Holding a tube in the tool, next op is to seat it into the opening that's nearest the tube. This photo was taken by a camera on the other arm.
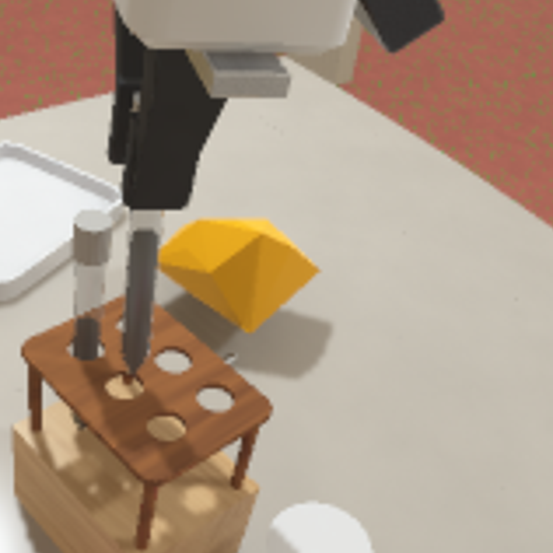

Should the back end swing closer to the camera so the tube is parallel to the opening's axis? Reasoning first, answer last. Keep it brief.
If it were straight, the tube would be seen about 45° from end-on
It's seen about 48° from end-on
Its back end leans 48 - 45 = 3° farther from the camera, so its tip points closer to the camera
Answer: Yes
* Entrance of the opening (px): x=124, y=385
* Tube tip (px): x=132, y=373
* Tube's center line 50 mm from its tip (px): x=143, y=251
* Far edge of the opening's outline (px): x=126, y=371
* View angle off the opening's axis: 44 degrees
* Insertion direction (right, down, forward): [-0.03, 0.75, 0.67]
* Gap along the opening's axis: 4.3 mm
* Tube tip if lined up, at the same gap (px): x=125, y=376
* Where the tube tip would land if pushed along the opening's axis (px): x=131, y=381
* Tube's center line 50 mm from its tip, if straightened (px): x=145, y=257
